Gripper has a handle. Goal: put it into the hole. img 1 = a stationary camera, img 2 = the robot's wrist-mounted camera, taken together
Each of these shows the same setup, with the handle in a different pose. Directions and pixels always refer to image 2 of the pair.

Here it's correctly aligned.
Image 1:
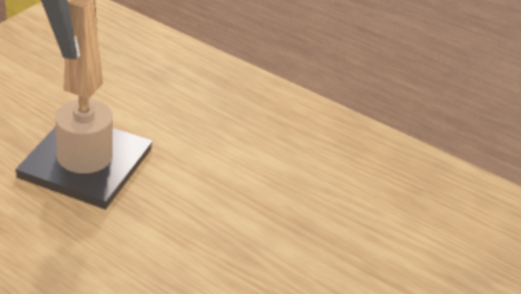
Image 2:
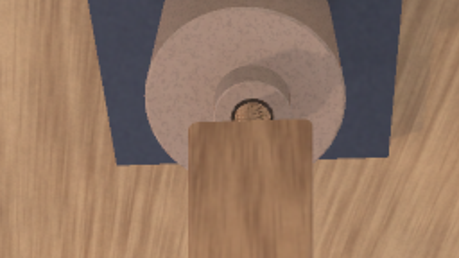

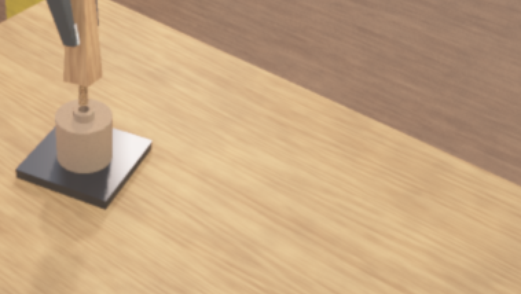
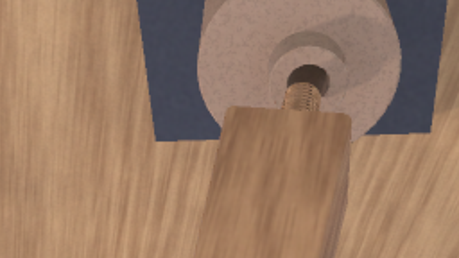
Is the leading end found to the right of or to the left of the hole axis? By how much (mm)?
1.5 mm left
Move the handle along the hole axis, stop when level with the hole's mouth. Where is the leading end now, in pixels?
[302, 89]

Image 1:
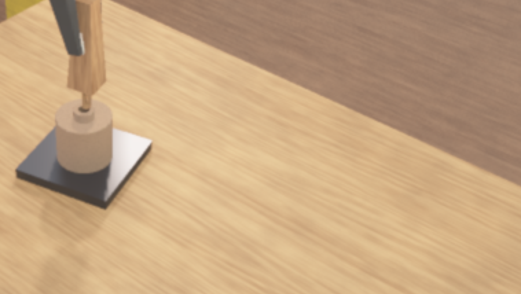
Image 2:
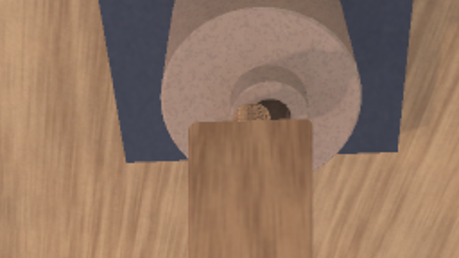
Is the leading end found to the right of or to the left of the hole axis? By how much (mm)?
3.7 mm left
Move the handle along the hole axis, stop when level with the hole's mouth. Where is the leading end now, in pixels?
[252, 117]

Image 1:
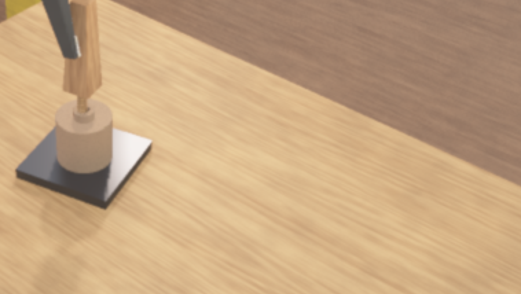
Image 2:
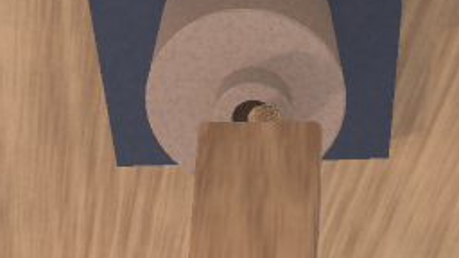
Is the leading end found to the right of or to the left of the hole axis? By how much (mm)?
2.7 mm right
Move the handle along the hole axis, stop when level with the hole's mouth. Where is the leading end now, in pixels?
[265, 119]
